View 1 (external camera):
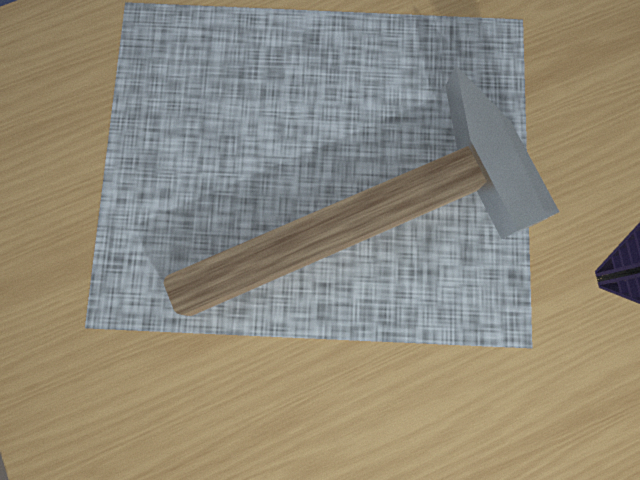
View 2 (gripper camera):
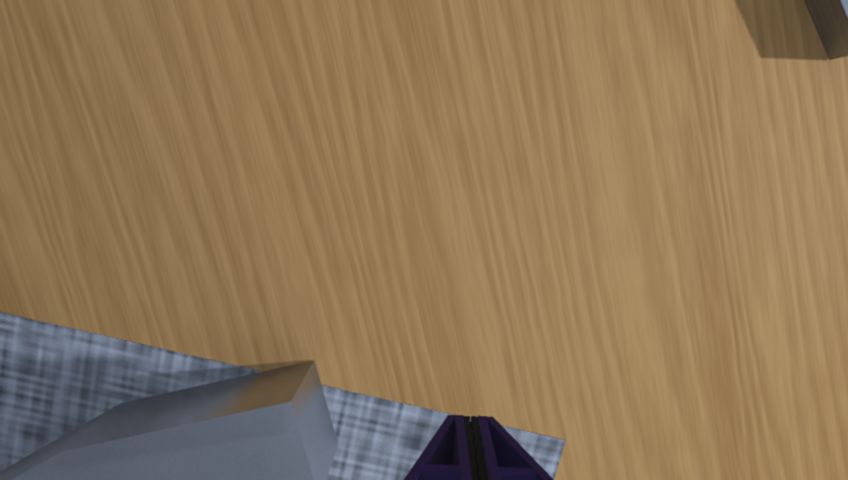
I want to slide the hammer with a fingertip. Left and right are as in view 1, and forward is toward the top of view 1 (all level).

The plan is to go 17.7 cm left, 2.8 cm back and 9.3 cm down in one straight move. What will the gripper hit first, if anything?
The table
